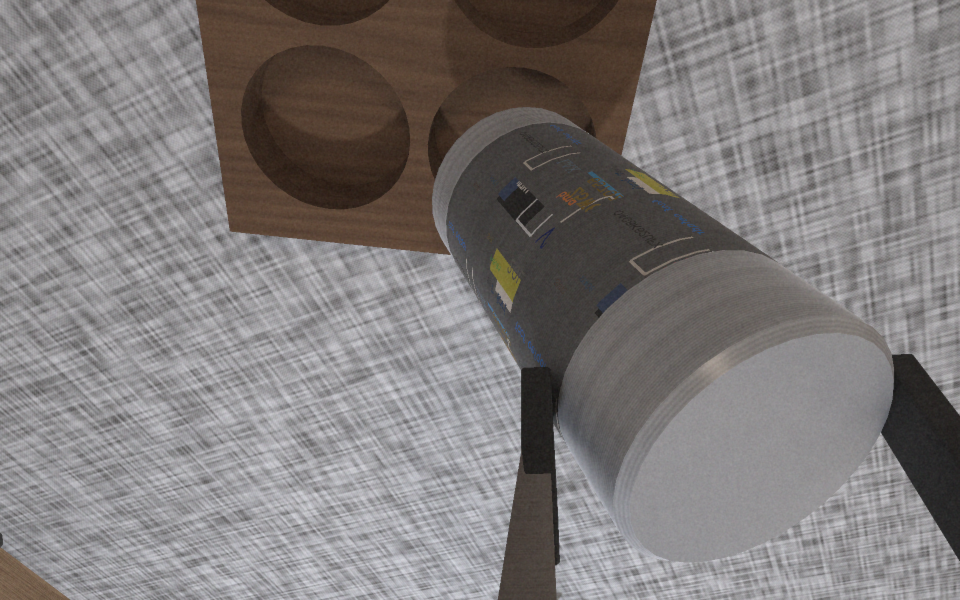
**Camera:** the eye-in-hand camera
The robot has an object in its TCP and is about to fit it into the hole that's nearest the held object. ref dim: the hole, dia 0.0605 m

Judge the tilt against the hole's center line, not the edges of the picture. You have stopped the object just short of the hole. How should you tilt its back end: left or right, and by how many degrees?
Left, 21°
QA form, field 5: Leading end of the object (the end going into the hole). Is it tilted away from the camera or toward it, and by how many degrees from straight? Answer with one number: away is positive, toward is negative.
3°
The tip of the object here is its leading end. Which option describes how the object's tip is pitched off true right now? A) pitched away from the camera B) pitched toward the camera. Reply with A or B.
A
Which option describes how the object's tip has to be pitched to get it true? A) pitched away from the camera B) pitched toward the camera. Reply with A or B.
B
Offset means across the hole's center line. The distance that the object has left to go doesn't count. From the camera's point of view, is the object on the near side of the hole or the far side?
The far side.
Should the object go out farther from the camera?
No
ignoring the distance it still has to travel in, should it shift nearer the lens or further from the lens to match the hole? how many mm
nearer the lens, 1.7 mm
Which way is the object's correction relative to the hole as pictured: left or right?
Left
